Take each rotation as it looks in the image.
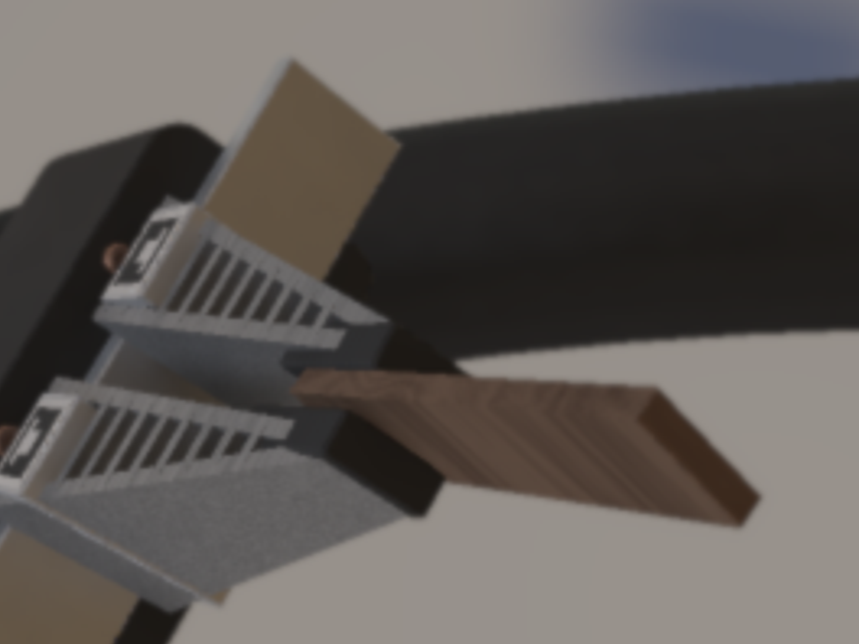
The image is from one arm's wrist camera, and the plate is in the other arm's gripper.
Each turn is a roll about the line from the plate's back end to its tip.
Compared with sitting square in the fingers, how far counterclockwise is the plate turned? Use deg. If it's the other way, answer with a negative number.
-7
